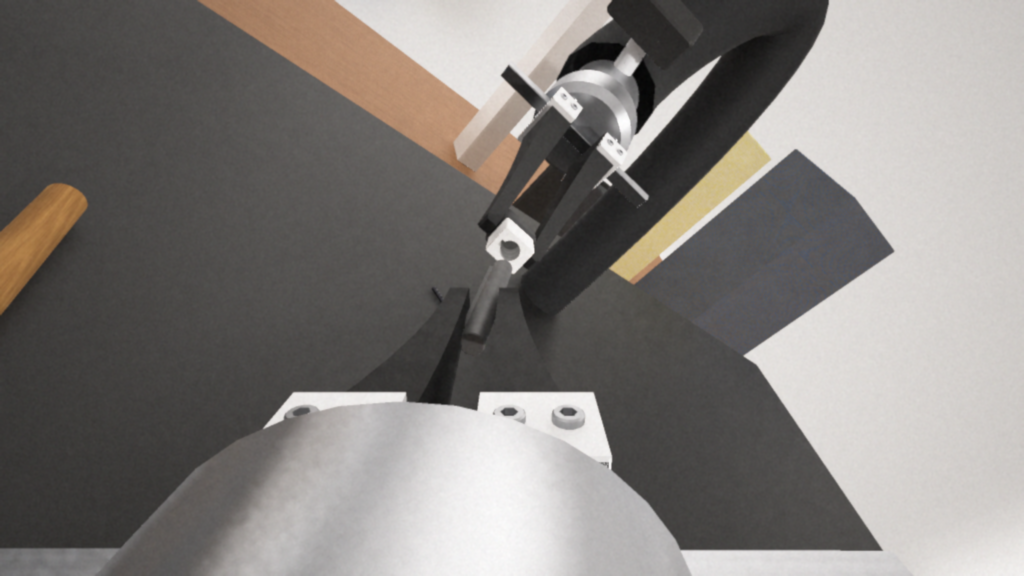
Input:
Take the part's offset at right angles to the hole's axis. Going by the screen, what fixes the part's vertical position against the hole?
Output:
Bring it higher
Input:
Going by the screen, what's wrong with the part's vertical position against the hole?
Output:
It's low
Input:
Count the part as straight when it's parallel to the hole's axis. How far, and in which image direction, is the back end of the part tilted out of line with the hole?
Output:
7° to the left
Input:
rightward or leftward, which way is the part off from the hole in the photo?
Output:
leftward
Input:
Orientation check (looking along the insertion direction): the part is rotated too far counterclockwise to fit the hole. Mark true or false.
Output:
True
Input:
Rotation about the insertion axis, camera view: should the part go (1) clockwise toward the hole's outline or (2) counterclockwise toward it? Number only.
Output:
1
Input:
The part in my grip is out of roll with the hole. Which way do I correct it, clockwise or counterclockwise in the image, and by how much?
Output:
Clockwise, by 43°.
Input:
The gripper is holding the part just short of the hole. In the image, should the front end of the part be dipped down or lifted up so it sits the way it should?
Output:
down
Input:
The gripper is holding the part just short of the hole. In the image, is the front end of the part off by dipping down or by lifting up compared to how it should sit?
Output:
up
